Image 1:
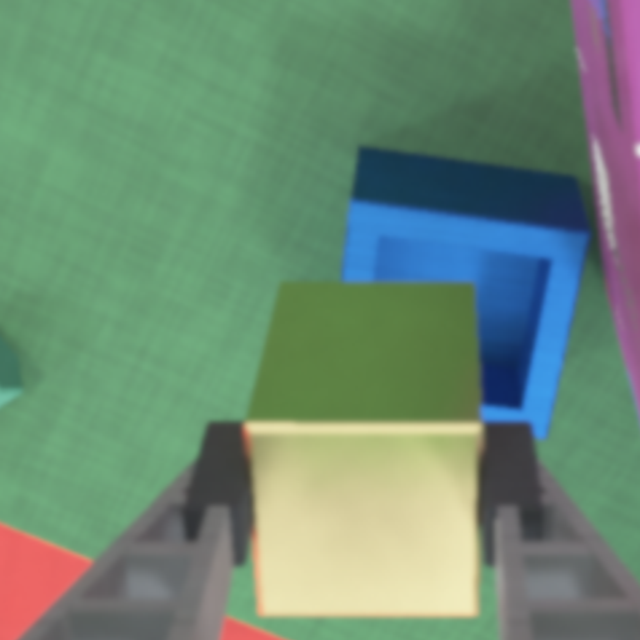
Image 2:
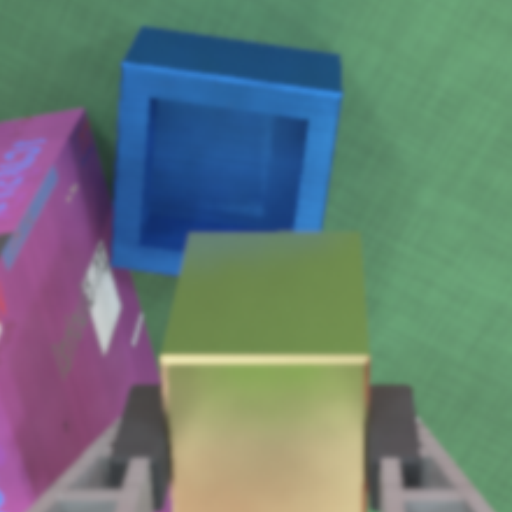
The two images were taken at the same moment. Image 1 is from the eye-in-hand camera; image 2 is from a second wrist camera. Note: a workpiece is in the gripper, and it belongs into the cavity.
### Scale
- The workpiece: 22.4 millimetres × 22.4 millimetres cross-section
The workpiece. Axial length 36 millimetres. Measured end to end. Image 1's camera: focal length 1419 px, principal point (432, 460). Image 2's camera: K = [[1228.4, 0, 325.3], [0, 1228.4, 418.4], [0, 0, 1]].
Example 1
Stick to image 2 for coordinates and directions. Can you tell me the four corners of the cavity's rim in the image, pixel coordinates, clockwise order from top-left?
(149, 96), (309, 119), (289, 266), (138, 246)
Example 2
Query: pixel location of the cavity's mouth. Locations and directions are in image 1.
(453, 326)
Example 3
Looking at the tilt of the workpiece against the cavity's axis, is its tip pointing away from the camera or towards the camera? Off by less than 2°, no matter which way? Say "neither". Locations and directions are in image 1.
neither
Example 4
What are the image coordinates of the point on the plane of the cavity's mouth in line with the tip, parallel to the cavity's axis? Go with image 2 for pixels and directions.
(282, 231)
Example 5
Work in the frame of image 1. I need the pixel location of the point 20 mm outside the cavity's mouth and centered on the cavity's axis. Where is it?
(454, 393)
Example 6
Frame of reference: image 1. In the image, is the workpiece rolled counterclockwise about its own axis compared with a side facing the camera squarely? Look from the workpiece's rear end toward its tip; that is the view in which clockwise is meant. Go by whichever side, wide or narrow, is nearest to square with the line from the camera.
yes
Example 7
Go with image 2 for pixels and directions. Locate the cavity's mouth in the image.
(221, 184)
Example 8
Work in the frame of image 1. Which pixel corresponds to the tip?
(379, 365)
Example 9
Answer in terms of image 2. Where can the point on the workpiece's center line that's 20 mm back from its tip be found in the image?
(272, 379)
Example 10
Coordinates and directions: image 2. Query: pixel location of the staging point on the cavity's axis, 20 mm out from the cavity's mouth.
(211, 234)
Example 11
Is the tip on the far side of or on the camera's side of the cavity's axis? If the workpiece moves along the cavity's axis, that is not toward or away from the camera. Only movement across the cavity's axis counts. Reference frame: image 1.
camera's side
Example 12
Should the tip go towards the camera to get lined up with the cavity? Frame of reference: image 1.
no
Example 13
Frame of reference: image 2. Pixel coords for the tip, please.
(276, 307)
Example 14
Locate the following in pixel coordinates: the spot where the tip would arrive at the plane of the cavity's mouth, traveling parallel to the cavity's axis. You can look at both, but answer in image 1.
(386, 275)
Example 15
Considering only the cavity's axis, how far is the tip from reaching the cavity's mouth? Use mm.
27.4 mm
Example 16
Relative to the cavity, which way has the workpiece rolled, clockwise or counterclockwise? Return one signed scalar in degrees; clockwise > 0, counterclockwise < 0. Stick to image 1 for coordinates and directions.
-8
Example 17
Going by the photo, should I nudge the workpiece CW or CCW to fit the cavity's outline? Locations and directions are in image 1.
Nudge it 8° CW.
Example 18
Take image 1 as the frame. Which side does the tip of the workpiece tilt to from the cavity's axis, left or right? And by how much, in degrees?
0°
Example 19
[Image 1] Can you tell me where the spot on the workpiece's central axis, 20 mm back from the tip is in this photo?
(372, 448)
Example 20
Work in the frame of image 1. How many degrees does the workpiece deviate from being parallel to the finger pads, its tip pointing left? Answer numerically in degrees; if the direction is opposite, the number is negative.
0
